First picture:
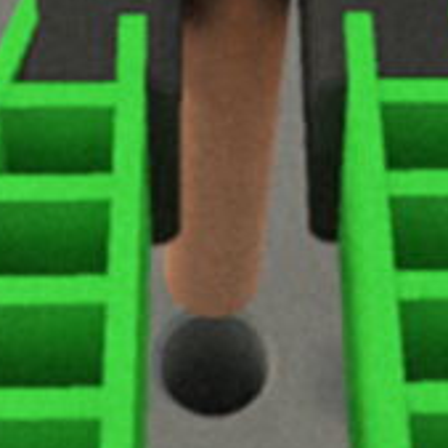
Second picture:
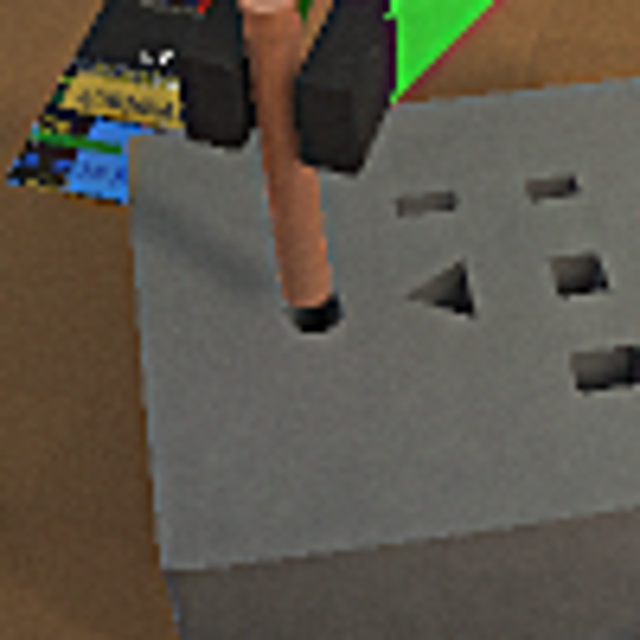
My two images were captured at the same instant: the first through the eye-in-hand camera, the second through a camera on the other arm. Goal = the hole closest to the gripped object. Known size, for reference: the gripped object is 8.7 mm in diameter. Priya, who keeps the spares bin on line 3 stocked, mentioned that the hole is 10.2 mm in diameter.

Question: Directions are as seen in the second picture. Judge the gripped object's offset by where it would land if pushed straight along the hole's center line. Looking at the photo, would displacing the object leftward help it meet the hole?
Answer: No

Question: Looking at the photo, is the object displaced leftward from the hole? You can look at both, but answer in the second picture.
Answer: Yes

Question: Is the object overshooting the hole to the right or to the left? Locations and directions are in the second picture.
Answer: left

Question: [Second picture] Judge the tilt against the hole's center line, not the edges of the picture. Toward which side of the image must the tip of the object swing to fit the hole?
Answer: Left

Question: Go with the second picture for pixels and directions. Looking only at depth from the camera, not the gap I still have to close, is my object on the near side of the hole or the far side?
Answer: It's on the near side.

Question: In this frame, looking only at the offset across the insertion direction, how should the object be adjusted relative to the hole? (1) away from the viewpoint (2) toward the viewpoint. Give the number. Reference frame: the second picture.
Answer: 1
